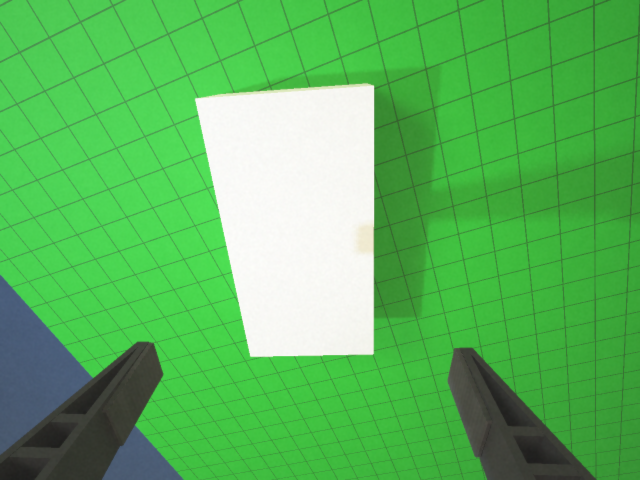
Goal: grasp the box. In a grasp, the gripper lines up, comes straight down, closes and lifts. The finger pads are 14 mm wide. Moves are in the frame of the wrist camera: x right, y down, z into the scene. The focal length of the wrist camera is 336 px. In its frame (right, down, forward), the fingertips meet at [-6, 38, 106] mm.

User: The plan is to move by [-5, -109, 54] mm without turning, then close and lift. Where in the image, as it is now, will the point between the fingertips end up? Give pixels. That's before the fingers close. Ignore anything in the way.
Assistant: [296, 91]

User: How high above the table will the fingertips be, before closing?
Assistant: 11 mm

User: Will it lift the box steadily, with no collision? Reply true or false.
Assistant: true
